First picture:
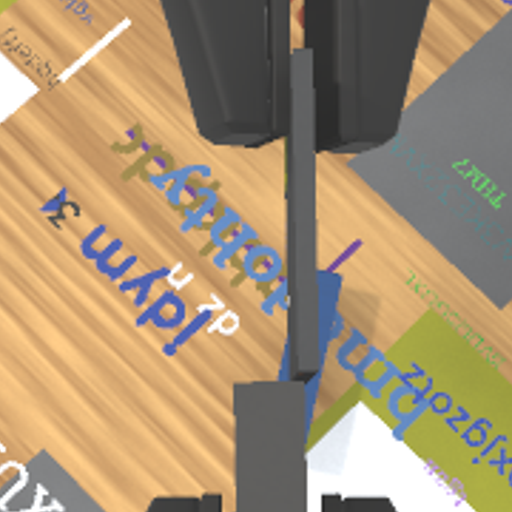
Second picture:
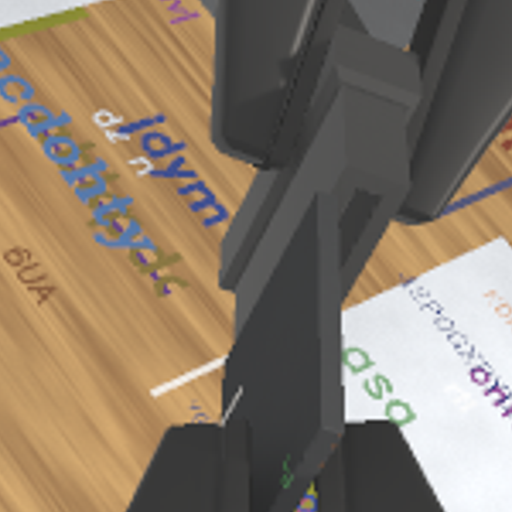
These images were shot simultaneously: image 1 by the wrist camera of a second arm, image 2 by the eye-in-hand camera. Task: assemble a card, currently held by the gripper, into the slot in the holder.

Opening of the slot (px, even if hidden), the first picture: [266, 388]
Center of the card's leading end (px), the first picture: [303, 379]
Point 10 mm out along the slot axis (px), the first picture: [264, 294]
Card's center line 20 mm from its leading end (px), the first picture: [299, 193]
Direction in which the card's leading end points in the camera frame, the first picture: [0.02, 1.00, -0.02]
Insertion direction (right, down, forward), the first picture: [0.02, 1.00, -0.02]
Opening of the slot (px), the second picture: [317, 284]
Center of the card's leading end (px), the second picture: [278, 282]
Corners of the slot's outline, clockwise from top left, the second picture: [357, 188], [380, 197], [281, 370], [259, 363]
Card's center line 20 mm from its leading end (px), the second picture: [276, 423]
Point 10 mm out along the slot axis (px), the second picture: [318, 350]
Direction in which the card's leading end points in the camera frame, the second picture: [-0.01, -0.66, 0.75]
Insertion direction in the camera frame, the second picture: [-0.01, -0.66, 0.75]
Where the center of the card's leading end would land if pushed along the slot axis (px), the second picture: [278, 276]
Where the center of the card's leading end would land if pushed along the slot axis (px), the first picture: [303, 387]

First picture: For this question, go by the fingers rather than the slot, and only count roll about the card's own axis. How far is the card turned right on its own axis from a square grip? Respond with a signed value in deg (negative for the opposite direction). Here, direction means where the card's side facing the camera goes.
-24

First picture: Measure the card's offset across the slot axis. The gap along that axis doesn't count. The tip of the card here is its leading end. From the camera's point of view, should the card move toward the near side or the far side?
Toward the near side.

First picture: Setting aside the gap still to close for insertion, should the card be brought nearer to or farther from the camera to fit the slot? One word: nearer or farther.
nearer

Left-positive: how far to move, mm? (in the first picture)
4.0 mm
